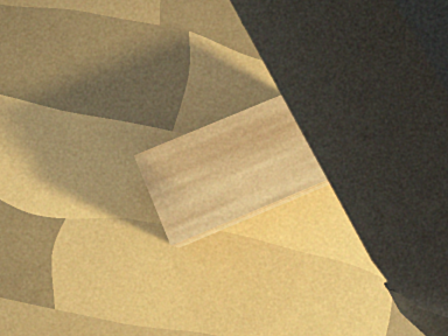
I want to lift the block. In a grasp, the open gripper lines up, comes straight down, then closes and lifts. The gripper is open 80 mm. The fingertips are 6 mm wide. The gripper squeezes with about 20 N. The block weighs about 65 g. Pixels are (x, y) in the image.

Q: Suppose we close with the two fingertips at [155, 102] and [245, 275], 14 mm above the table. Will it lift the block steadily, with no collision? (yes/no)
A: yes
